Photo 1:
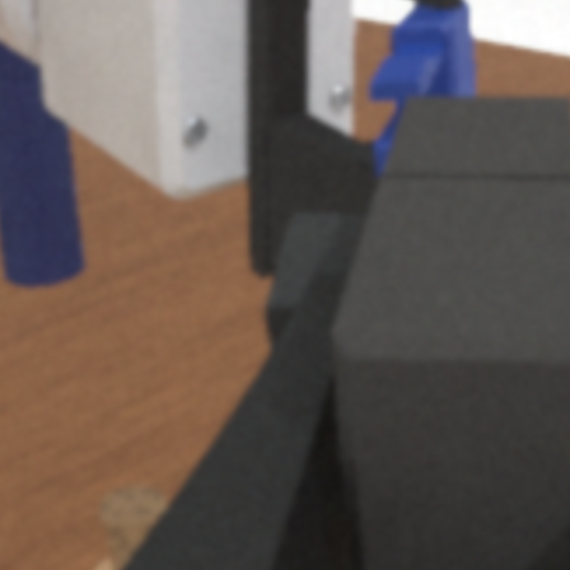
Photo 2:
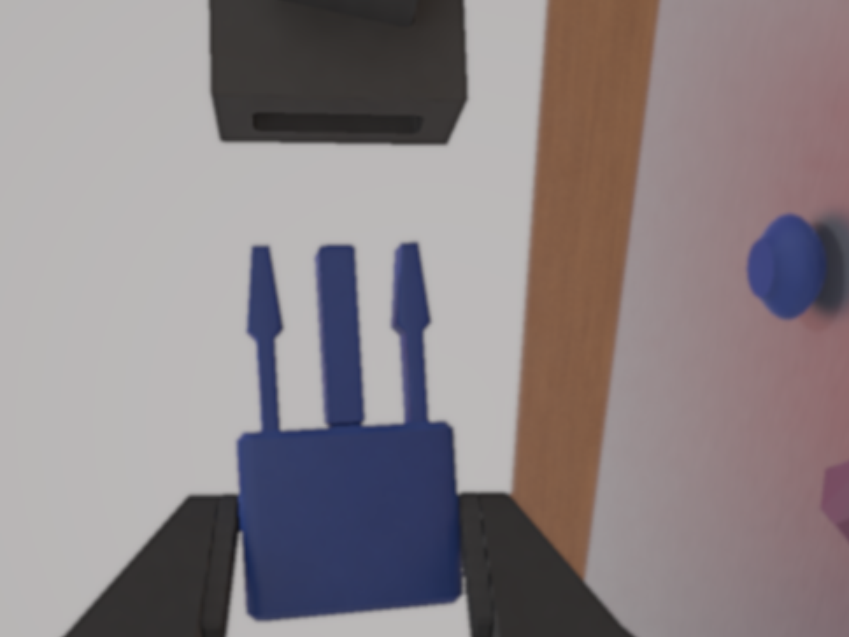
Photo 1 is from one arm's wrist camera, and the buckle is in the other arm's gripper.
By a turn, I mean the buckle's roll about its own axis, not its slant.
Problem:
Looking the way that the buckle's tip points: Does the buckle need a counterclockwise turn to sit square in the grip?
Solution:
yes
